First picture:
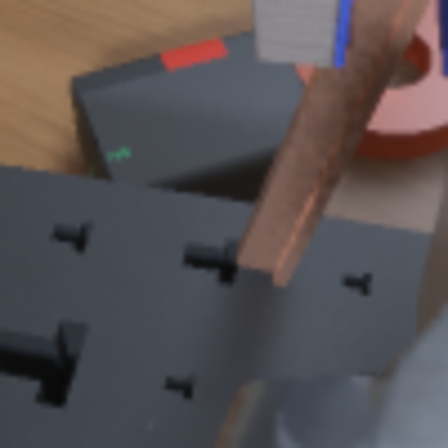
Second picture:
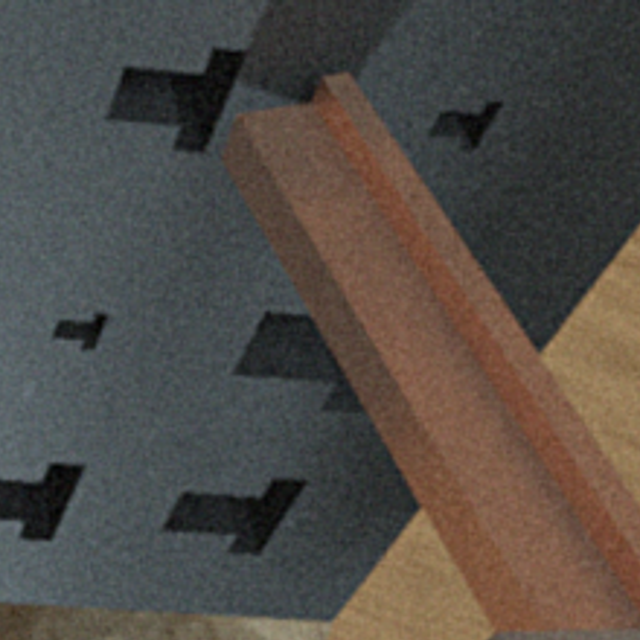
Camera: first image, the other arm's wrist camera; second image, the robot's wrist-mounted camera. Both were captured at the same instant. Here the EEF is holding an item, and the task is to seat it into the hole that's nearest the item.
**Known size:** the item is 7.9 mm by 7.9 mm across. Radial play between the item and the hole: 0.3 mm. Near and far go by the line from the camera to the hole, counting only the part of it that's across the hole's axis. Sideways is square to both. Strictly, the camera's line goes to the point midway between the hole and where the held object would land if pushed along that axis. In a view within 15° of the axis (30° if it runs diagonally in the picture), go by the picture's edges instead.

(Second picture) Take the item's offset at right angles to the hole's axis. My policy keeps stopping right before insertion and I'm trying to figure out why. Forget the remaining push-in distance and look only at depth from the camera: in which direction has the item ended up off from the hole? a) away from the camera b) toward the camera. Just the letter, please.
a
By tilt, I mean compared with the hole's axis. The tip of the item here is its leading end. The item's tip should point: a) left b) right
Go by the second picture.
b
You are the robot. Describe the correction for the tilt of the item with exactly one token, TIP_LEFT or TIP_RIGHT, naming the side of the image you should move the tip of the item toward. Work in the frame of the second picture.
TIP_RIGHT
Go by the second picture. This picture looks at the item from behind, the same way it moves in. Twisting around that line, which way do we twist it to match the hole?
Clockwise.
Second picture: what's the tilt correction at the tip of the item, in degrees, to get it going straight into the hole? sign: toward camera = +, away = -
-6.3°
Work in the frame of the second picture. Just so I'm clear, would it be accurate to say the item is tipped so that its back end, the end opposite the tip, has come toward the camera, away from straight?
No
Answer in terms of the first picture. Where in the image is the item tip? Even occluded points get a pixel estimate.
(261, 261)
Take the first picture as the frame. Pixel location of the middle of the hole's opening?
(211, 258)
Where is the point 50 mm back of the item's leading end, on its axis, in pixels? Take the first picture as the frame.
(362, 42)
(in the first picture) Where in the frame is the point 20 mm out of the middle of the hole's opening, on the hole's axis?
(210, 178)
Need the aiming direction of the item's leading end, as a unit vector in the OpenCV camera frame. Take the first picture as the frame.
[-0.19, 0.55, 0.81]
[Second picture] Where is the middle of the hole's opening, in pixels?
(170, 98)
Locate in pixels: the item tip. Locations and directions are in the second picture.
(276, 124)
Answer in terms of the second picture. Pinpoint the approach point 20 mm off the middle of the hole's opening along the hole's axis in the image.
(213, 288)
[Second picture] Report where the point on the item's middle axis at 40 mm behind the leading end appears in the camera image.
(534, 543)
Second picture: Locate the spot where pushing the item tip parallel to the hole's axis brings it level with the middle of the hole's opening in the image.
(272, 109)
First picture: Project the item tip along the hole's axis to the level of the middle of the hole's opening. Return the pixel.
(261, 267)
